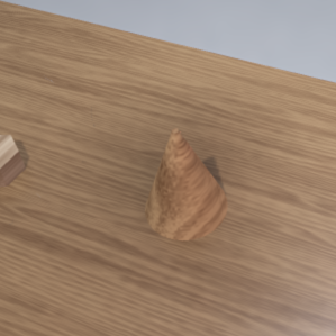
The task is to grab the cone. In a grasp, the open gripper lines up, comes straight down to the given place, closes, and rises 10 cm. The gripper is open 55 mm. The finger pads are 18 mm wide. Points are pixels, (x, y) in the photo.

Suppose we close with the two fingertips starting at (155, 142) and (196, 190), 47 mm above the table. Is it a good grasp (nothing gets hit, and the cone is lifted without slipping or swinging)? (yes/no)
yes
